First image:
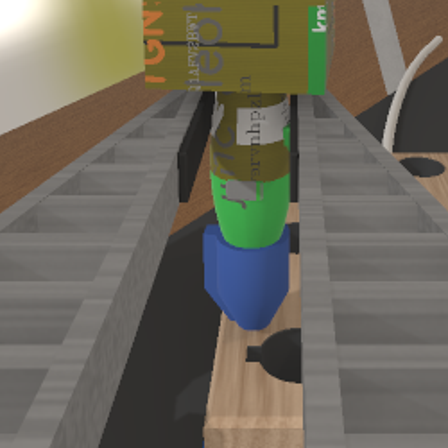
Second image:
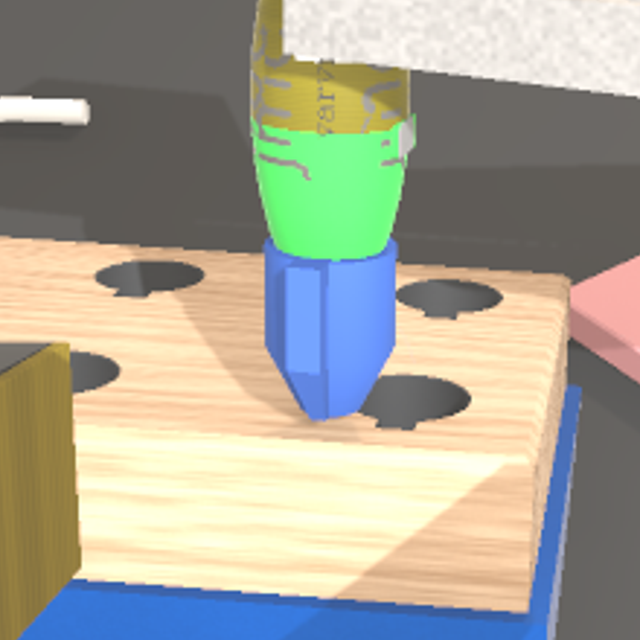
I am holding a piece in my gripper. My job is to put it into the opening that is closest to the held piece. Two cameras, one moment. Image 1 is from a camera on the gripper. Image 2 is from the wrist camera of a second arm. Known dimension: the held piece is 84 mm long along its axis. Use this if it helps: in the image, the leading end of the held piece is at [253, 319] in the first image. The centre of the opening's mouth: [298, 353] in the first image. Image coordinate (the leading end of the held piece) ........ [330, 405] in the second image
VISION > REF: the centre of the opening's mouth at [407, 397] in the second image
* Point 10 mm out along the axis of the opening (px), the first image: [298, 313]
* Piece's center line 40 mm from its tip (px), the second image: [330, 111]
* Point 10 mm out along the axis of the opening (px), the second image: [408, 330]
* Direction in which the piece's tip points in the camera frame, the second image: [-0.05, 0.93, 0.35]
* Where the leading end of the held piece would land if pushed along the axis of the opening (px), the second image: [330, 421]
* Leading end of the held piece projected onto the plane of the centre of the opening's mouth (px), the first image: [254, 328]
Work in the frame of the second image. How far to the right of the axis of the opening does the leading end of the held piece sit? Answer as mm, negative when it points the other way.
-10
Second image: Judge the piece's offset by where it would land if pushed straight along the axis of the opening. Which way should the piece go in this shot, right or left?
It should go right.
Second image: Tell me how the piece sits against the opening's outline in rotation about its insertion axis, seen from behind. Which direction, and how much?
Clockwise, 6 degrees
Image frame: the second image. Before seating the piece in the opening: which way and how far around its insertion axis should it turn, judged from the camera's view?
counterclockwise 6°
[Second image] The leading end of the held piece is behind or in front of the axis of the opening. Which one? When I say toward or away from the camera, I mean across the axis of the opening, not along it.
In front
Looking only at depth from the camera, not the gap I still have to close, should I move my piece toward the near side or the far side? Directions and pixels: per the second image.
Toward the far side.
